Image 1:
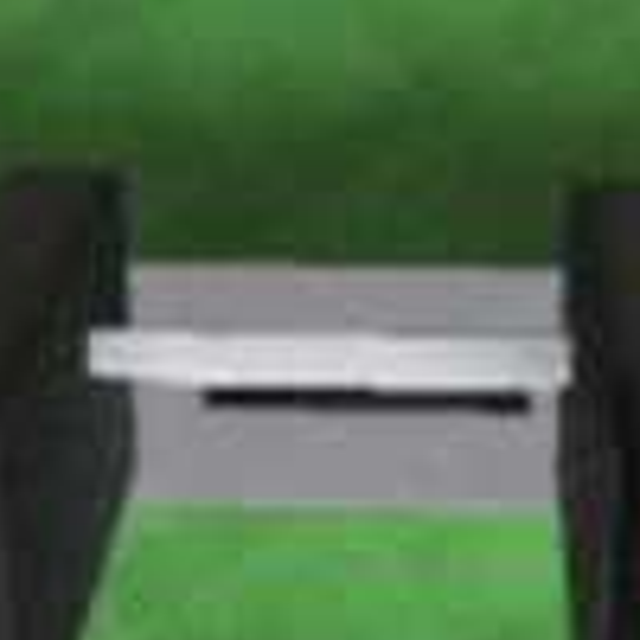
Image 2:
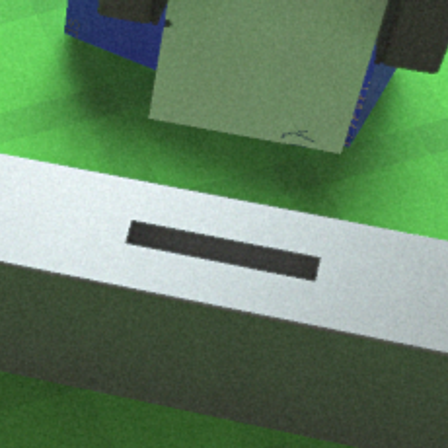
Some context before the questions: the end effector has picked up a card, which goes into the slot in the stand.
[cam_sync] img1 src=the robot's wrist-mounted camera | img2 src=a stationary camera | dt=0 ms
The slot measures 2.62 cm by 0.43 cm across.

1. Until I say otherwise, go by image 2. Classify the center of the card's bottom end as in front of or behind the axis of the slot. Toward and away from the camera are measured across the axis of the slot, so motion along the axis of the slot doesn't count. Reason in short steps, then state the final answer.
Leading end at x=245, y=130, slot at x=222, y=250
Gap along the axis ≈ 23.6 mm
Pushed straight in, it lands at x=215, y=253
Its miss has a component of 4.0 px toward the viewer
Scale that way ≈ 5.84 px/mm
Offset = 4.0 / 5.84 = 0.7 mm
Answer: In front
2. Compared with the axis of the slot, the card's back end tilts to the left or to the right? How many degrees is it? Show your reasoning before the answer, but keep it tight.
Leading end at x=245, y=130
20 mm back along its center line: x=274, y=7
If it were straight, that would be at x=275, y=7
The difference has a component of 1.2 px to the left
At about 8.82 px/mm, that's 1.2 / 8.82 = 0.1 mm
Its back end leans asin(0.1 / 20) = 0° that way
Answer: 0 degrees
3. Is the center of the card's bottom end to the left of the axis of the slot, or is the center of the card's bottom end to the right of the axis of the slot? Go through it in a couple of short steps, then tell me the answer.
Leading end at x=245, y=130, slot at x=222, y=250
Gap along the axis ≈ 23.6 mm
Pushed straight in, it lands at x=215, y=253
Its miss has a component of 6.3 px to the left
Scale that way ≈ 7.41 px/mm
Offset = 6.3 / 7.41 = 0.9 mm
Answer: Left
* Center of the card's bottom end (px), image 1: x=361, y=369
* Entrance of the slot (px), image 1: x=367, y=385
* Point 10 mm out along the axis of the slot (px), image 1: x=360, y=382
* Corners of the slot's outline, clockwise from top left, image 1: x=202, y=355, x=533, y=360, x=532, y=415, x=201, y=409
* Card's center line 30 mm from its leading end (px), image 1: x=333, y=355
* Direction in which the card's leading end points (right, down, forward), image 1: [0.00, 0.12, 0.99]
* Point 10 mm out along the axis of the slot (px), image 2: x=234, y=201
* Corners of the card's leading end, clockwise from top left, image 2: x=152, y=107, x=343, y=142, x=340, y=154, x=148, y=119
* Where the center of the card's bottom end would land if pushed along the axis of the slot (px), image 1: x=378, y=376
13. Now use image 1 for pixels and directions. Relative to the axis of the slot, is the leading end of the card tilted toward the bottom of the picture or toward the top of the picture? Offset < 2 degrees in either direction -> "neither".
neither
